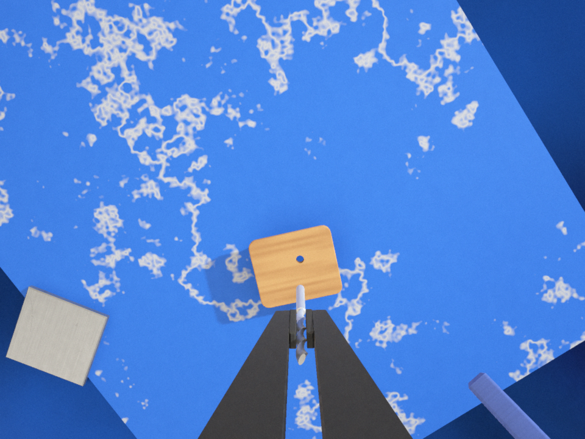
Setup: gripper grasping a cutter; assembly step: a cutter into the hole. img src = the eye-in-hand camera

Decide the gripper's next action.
It's lined up and straight, so slide it straight in.
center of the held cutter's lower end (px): [300, 288]
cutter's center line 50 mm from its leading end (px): [301, 346]
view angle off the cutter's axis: 17 deg
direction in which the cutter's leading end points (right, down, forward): [0.01, -0.13, 0.99]
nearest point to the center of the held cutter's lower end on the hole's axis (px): [300, 287]
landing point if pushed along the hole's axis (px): [299, 259]
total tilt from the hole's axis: 0 deg
